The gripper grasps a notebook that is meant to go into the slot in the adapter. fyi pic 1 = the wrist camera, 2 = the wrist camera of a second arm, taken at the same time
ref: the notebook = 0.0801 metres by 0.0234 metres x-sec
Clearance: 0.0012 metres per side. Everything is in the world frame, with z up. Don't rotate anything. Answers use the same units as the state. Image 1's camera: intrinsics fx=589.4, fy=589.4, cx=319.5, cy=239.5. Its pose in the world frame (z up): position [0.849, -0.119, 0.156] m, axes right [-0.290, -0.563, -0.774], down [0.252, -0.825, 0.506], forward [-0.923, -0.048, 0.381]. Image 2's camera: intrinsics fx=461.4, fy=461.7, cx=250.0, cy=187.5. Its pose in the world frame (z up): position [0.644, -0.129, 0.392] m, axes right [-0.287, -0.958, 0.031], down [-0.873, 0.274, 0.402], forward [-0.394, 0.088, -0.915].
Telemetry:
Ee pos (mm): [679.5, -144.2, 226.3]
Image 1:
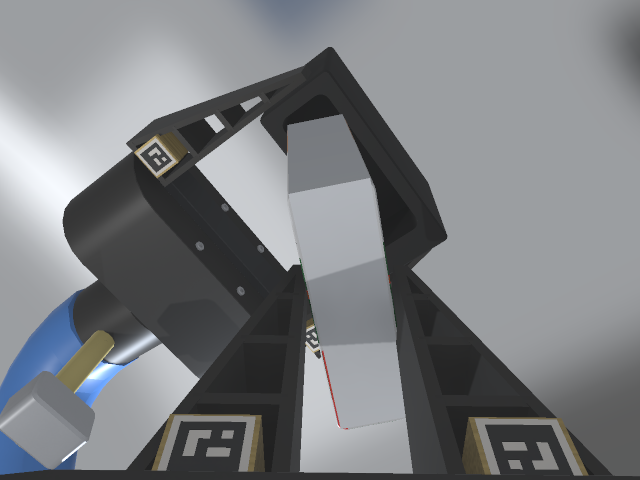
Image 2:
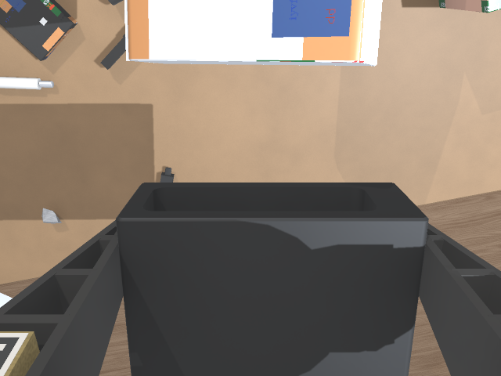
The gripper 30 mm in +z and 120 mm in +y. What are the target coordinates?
[679.5, -24.2, 256.3]
